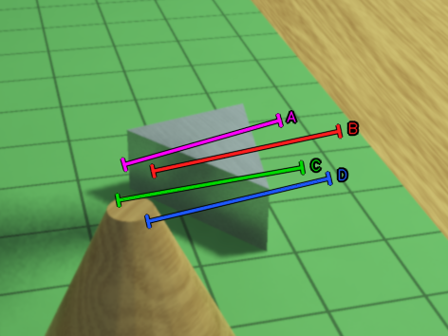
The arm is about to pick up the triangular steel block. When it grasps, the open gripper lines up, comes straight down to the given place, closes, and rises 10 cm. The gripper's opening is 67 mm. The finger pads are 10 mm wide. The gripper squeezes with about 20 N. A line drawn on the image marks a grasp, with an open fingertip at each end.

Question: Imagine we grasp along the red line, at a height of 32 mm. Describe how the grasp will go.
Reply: The fingers miss it, and close on air.
